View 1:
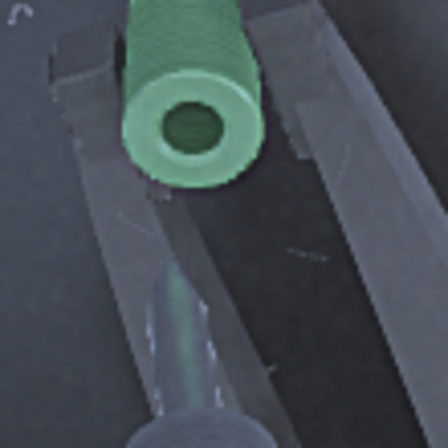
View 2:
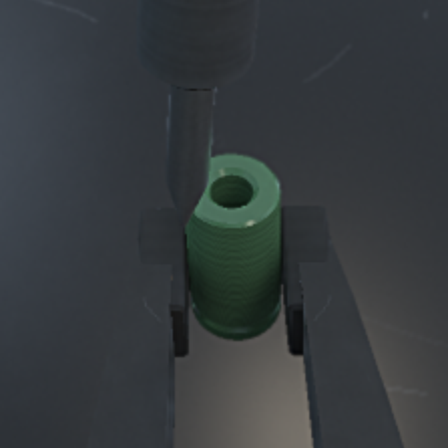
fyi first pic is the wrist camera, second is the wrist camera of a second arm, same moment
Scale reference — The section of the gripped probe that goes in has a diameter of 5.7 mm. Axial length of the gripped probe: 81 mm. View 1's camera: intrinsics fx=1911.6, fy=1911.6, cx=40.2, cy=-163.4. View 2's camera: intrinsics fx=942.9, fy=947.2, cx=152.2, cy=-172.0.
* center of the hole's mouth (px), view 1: (192, 132)
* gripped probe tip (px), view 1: (167, 256)
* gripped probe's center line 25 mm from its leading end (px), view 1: (193, 431)
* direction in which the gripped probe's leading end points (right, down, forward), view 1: [-0.03, -0.43, 0.90]
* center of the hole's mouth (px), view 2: (231, 187)
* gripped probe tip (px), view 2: (184, 224)
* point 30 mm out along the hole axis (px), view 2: (224, 17)
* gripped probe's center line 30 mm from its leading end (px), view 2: (195, 47)
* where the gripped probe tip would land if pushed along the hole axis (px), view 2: (185, 247)
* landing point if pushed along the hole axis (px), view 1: (167, 231)
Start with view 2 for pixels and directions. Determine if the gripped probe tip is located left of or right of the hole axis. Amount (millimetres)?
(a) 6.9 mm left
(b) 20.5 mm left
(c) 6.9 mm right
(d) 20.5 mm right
a
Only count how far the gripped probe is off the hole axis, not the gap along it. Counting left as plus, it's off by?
6.9 mm
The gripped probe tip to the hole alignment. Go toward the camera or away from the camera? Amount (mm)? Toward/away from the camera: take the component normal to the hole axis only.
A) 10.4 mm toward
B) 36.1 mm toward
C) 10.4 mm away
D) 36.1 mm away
C
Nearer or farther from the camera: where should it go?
farther
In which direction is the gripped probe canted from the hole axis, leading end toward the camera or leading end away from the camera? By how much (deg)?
away, 2°
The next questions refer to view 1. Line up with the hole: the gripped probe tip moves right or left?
right
